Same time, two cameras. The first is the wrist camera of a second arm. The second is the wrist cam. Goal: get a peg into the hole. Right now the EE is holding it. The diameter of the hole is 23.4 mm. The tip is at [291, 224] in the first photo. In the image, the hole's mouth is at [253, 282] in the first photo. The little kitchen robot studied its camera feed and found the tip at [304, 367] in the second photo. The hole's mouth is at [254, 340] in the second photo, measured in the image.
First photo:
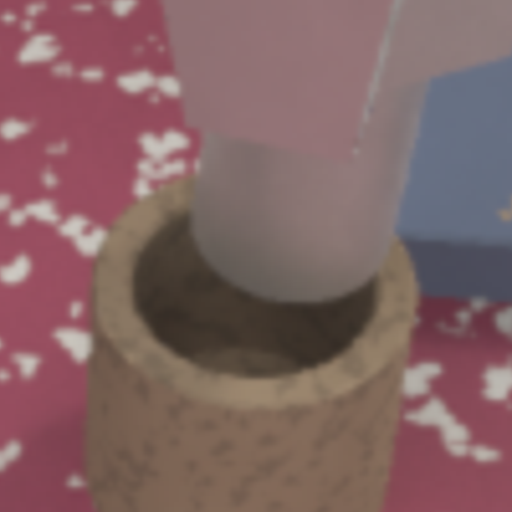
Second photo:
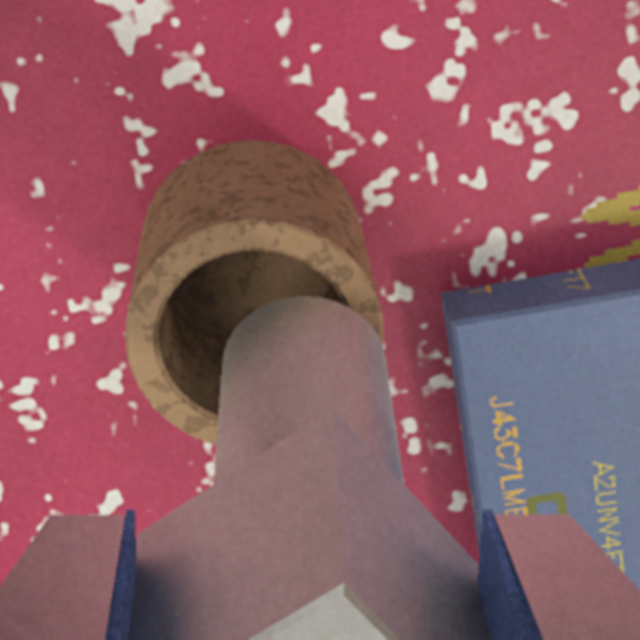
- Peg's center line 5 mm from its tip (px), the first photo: [298, 190]
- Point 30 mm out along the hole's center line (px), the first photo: [276, 55]
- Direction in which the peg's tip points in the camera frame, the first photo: [-0.03, 0.56, 0.83]
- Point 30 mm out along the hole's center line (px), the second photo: [259, 491]
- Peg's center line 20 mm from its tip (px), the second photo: [307, 475]
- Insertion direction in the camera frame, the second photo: [0.00, -0.35, 0.94]
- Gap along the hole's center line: 2.8 mm
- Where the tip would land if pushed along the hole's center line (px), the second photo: [302, 355]
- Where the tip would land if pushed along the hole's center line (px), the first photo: [289, 244]

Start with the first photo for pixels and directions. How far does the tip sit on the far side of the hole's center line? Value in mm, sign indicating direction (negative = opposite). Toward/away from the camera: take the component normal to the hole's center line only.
5.4

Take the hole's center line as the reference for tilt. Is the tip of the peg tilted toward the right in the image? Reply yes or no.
no

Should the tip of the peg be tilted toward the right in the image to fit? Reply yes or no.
yes

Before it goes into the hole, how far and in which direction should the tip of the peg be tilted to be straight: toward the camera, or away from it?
3° toward the camera
